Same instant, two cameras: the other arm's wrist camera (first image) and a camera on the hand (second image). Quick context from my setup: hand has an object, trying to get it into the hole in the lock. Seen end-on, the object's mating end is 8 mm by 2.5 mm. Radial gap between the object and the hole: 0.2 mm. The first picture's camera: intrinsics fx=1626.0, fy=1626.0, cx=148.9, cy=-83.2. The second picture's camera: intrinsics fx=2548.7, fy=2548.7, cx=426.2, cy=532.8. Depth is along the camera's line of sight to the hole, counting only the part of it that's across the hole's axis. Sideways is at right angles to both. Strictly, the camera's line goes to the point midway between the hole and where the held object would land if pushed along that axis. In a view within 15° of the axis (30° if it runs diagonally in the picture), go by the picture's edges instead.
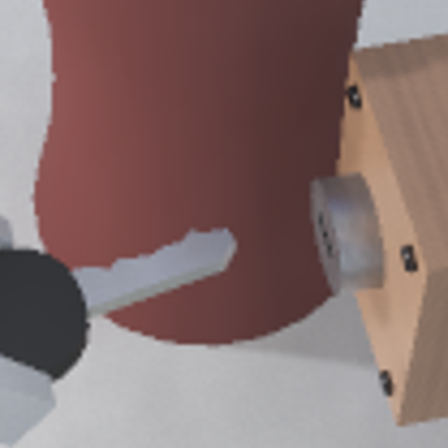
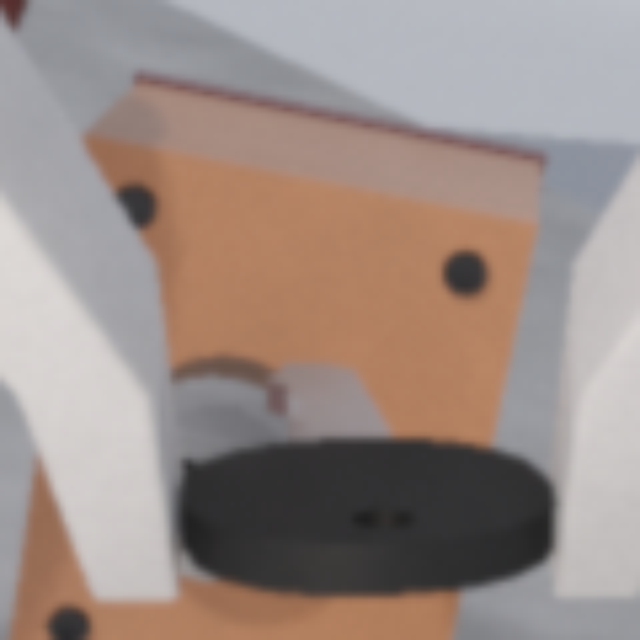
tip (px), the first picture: (230, 239)
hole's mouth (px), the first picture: (326, 237)
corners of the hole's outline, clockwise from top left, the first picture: (319, 210), (333, 254), (332, 263), (319, 220)
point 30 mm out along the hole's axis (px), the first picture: (148, 269)
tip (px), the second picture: (299, 377)
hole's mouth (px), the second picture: (216, 480)
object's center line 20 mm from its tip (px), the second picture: (332, 443)
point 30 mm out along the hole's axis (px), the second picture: (166, 596)
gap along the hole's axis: 17.8 mm
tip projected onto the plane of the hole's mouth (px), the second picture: (319, 323)
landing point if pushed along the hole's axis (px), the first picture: (342, 219)

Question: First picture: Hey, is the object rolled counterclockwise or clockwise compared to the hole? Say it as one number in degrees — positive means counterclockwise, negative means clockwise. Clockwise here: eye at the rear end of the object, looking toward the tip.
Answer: 10.6

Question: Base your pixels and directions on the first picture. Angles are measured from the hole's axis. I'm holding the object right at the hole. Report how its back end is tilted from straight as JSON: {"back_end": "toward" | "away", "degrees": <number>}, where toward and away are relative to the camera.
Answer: {"back_end": "toward", "degrees": 9.0}

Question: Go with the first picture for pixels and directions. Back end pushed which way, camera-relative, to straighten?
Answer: Away from the camera.

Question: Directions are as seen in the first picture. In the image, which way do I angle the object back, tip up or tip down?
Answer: Tip down

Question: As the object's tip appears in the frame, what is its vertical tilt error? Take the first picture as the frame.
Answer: Tip tilted up

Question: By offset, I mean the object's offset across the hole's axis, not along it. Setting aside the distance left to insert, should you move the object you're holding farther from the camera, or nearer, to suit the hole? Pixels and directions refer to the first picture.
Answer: Farther

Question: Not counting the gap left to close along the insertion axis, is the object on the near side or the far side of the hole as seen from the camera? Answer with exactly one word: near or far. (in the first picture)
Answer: near

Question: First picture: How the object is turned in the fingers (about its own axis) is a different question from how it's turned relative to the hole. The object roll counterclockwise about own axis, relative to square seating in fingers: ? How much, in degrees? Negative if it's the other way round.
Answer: 0.1

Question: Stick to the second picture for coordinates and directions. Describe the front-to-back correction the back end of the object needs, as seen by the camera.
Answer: Leaning away from the camera

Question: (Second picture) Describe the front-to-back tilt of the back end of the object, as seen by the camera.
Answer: Leaning toward the camera

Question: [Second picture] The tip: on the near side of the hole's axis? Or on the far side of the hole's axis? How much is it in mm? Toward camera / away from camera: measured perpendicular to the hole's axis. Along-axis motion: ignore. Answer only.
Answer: near side, 16.9 mm
